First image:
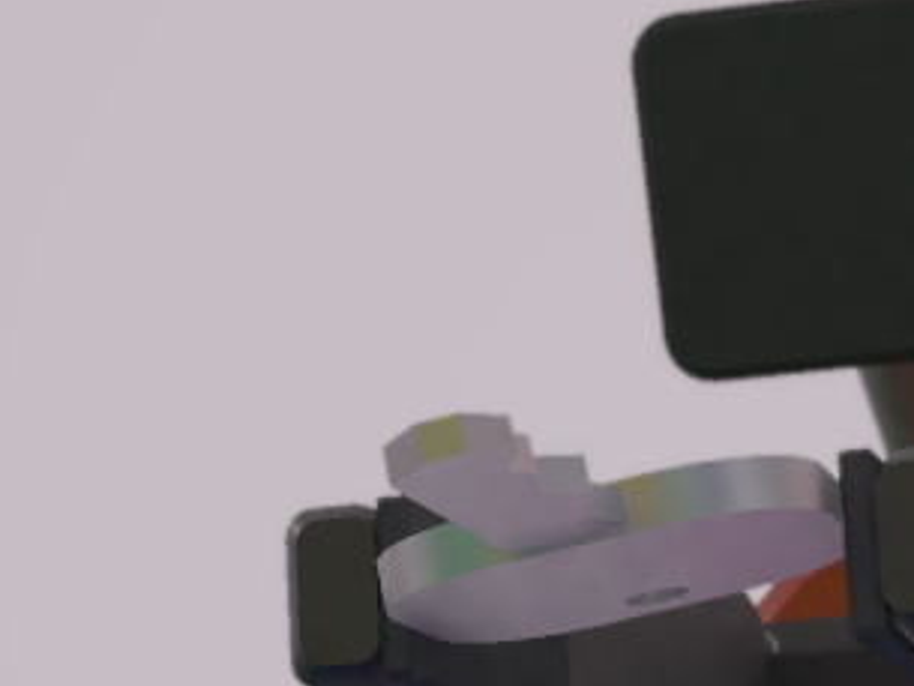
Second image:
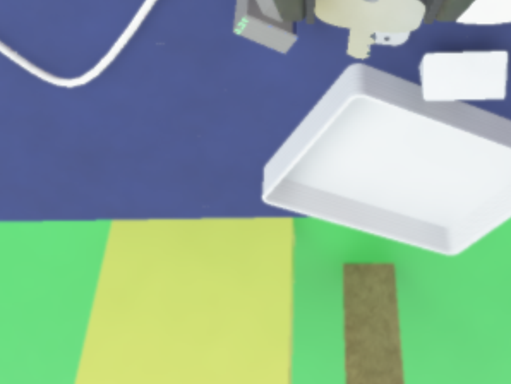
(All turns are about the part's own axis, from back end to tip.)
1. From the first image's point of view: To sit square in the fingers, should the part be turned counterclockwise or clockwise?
Clockwise
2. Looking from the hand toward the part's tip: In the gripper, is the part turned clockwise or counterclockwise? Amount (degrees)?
Clockwise, 8°
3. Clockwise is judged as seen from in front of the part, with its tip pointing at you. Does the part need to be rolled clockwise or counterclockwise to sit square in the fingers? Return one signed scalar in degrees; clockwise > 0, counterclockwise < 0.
8
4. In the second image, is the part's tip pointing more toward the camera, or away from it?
Away
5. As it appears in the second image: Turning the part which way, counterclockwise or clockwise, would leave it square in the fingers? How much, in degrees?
Counterclockwise, 8°
